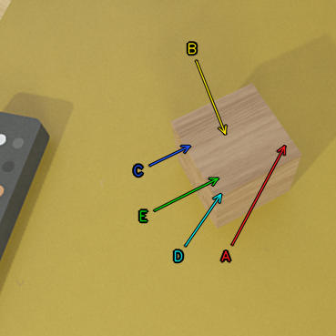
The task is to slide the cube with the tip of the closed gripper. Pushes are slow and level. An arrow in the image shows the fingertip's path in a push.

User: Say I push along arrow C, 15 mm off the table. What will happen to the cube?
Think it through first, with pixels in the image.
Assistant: The push goes from [149, 165] to [189, 146].
In the image, it goes mostly right.
The center of mass is at [233, 158]. Projected to the push's height, it's at [233, 166].
The push's line passes above the center of mass.
Pushing right, above the center of mass, turns it clockwise.
Answer: It slides, and turns clockwise by about 30° (seen from above).
